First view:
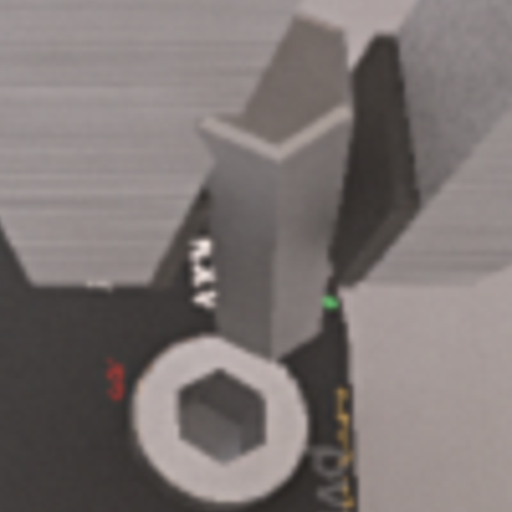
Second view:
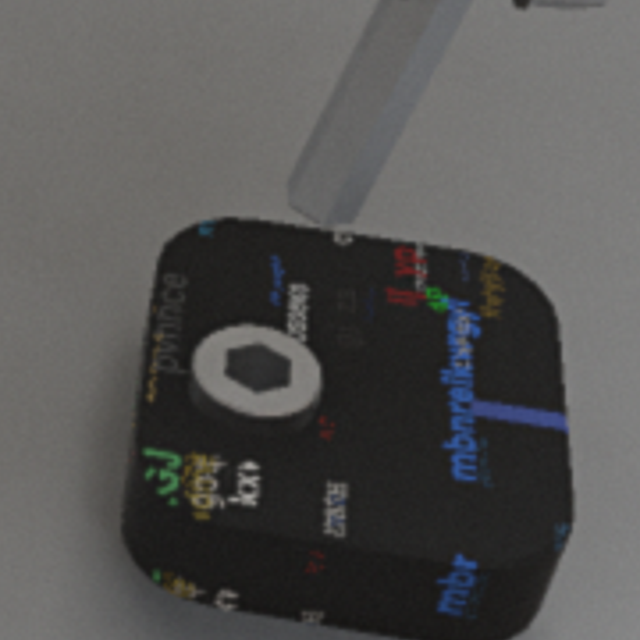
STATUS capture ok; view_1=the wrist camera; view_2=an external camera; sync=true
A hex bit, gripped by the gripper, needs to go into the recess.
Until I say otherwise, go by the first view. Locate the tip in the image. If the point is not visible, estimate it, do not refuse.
[265, 309]
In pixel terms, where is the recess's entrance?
[221, 416]
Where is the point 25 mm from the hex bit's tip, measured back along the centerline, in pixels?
[267, 235]
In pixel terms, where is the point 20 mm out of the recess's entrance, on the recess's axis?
[273, 347]
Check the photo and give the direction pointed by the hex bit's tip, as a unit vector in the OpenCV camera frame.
[0.23, 0.27, 0.94]
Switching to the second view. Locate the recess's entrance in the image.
[258, 367]
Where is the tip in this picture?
[317, 206]
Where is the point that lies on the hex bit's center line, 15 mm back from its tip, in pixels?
[374, 96]
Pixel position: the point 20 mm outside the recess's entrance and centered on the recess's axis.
[288, 242]
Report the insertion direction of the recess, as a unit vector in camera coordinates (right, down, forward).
[-0.02, 0.74, 0.68]
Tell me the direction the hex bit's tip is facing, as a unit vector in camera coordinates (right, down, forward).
[-0.27, 0.77, 0.58]
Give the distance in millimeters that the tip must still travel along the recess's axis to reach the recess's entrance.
27 mm
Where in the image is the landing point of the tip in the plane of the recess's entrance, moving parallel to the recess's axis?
[275, 375]
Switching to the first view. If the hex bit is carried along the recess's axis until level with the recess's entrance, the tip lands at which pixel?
[197, 404]
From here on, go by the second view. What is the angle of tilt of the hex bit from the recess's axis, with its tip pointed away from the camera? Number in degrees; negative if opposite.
-9.6
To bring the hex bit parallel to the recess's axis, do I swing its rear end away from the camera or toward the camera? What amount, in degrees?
9.6 degrees toward
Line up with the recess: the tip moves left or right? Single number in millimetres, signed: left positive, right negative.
+2
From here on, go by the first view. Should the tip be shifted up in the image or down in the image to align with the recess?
Down
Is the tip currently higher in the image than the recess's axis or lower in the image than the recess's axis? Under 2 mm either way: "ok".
ok
